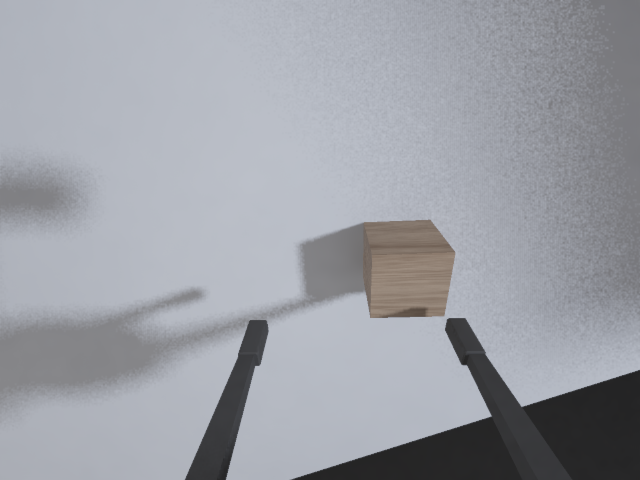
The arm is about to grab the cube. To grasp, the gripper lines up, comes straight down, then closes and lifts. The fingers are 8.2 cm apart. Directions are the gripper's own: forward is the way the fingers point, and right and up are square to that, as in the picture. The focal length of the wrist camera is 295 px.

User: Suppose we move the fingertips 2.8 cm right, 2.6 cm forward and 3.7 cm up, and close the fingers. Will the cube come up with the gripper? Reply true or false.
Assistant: false
